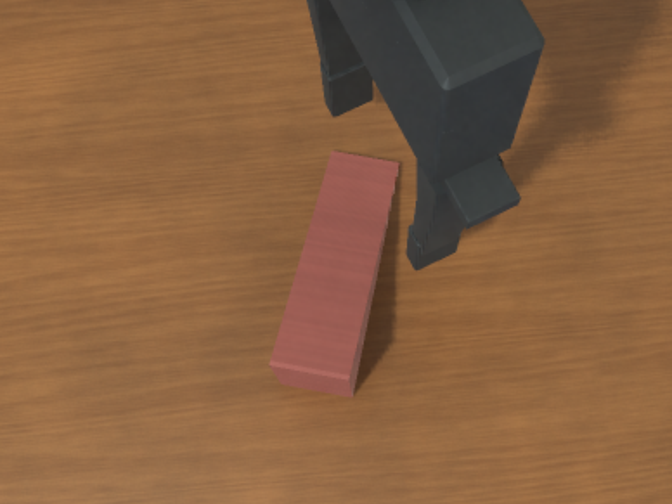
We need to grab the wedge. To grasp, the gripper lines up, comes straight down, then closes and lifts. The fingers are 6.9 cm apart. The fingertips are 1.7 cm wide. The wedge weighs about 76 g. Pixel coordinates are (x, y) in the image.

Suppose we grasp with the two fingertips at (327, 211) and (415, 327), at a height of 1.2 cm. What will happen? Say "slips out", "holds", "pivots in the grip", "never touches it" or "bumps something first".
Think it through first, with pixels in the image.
Way in: a finger hits the wedge at (313, 215).
Answer: bumps something first
